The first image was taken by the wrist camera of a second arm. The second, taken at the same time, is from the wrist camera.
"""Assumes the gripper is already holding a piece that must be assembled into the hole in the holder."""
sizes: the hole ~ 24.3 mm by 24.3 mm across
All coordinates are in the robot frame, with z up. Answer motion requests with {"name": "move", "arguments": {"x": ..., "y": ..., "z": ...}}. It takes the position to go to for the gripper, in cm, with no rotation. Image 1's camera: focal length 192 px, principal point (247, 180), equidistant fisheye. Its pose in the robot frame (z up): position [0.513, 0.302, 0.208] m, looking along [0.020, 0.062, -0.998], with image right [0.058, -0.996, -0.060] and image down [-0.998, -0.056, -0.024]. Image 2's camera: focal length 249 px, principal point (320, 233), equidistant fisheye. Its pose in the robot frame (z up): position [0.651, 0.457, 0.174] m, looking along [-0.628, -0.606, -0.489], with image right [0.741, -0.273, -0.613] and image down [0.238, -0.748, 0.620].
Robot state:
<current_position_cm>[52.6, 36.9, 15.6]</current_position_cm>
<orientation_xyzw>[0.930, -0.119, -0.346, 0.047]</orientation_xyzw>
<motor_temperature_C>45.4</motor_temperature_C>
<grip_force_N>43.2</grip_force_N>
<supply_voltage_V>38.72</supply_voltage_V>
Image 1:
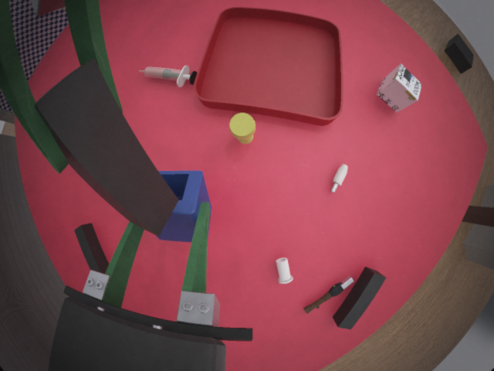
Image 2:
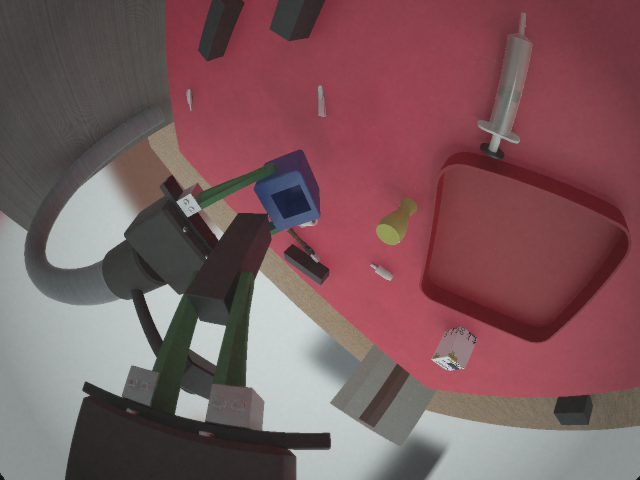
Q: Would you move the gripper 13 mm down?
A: {"name": "move", "arguments": {"x": 52.6, "y": 36.9, "z": 14.3}}
